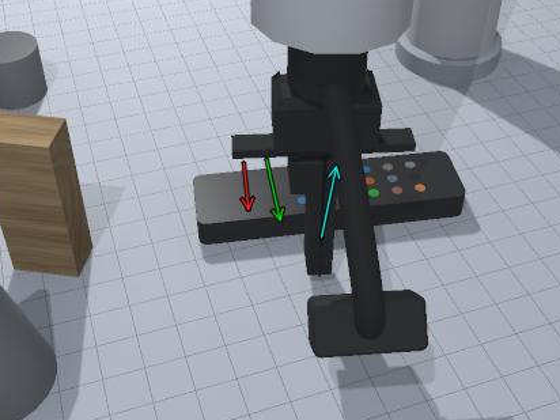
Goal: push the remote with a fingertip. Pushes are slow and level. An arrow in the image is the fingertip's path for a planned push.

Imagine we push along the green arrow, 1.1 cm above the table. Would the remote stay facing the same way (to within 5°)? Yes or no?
No
